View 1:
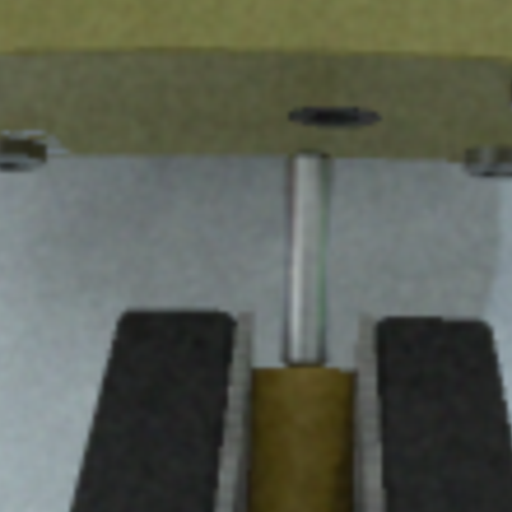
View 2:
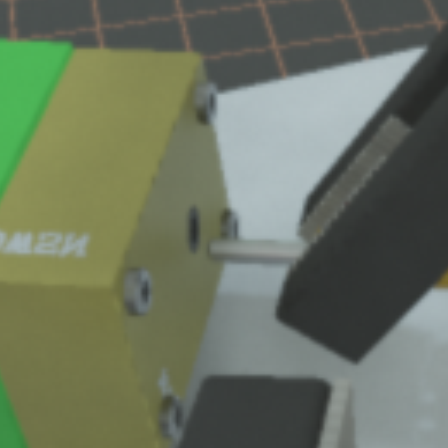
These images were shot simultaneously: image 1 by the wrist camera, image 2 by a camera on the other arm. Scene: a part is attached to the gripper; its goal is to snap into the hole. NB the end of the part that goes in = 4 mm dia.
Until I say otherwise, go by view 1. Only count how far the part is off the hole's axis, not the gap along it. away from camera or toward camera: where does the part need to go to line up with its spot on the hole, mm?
toward camera, 2.3 mm
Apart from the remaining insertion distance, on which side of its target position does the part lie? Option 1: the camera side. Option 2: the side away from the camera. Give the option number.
2
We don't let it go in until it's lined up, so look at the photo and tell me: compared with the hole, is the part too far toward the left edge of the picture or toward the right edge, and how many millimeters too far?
Toward the left edge, 1.9 mm
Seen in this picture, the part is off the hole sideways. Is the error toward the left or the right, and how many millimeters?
Toward the left, 1.9 mm
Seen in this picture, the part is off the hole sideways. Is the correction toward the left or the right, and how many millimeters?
Toward the right, 1.9 mm
